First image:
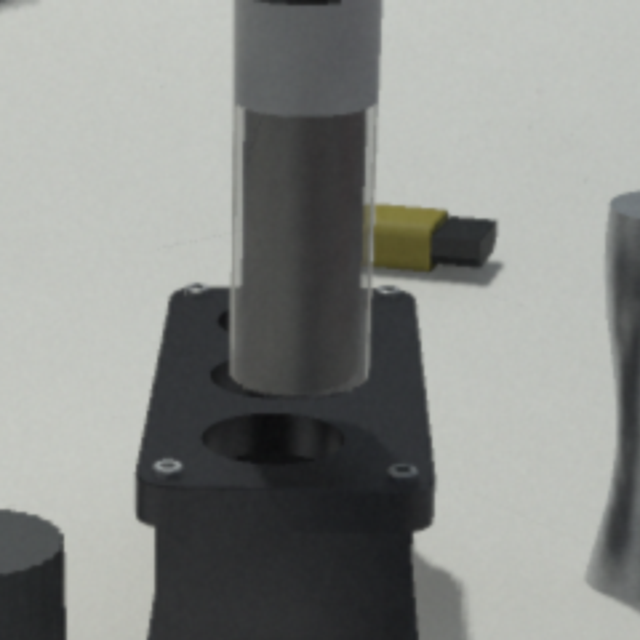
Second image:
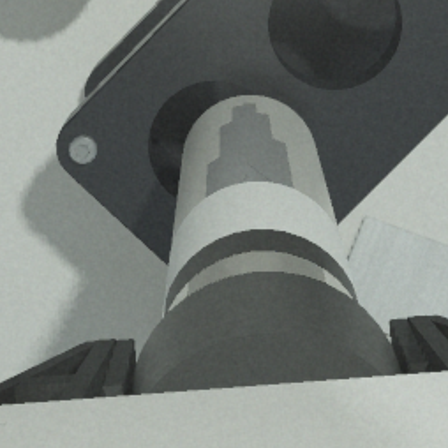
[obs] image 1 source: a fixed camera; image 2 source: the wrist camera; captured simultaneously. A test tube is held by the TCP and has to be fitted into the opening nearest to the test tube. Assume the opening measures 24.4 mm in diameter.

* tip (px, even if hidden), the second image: (249, 159)
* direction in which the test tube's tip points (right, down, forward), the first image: [0.02, 0.90, 0.44]
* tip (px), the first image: (299, 377)
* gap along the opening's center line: 9 mm
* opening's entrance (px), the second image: (214, 145)
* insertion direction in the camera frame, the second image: [-0.02, -0.10, 1.00]
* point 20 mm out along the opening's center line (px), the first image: (275, 325)
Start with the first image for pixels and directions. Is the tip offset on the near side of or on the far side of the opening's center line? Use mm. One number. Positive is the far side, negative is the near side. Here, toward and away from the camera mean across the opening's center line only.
5
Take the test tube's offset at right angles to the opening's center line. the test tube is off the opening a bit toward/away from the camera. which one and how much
away, 5 mm
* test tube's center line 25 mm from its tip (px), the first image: (302, 234)
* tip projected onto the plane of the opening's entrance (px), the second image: (248, 143)
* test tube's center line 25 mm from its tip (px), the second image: (253, 208)
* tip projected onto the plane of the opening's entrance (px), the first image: (297, 428)
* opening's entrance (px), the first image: (273, 438)
